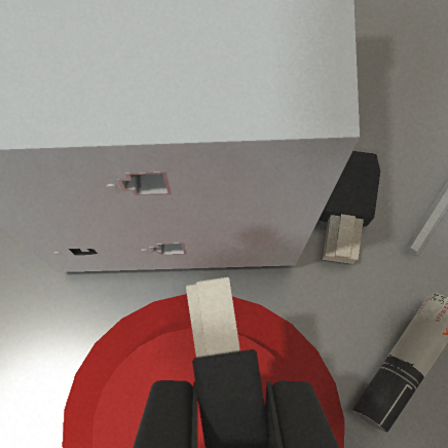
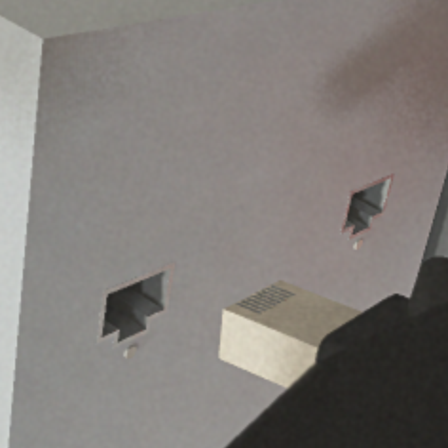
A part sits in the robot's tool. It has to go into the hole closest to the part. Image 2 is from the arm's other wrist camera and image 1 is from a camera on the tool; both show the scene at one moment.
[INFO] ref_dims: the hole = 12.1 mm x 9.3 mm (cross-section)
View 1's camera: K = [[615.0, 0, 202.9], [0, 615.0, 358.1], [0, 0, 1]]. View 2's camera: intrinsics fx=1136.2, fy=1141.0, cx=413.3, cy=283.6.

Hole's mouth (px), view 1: (149, 184)
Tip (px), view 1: (211, 283)
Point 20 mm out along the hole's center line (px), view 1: (150, 272)
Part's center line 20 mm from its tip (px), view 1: (226, 377)
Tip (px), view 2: (248, 317)
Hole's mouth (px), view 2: (136, 302)
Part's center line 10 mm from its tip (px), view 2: (316, 345)
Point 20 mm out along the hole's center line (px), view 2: (242, 370)
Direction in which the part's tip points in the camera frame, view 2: [-0.87, -0.32, 0.38]
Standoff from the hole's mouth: 24 mm
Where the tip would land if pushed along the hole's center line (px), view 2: (110, 231)
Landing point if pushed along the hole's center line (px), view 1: (209, 170)
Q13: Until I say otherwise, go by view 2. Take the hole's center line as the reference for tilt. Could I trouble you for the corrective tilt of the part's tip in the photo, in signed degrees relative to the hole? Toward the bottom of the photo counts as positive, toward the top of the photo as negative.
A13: -8.2°
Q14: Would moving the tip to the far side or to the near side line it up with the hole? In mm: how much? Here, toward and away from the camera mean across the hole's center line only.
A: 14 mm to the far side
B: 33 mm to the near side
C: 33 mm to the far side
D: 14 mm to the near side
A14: A
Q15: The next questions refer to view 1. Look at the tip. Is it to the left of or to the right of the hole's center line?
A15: Right
